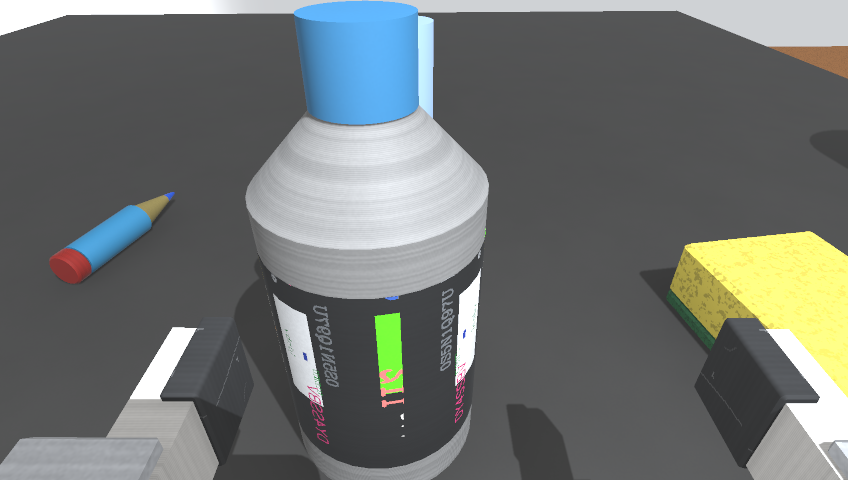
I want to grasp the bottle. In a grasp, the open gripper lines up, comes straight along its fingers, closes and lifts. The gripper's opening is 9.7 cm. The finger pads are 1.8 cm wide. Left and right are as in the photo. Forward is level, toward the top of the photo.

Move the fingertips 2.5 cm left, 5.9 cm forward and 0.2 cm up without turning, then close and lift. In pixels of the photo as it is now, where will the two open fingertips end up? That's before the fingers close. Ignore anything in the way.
[222, 204] and [536, 204]

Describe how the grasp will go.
It's held firmly, and lifts cleanly.
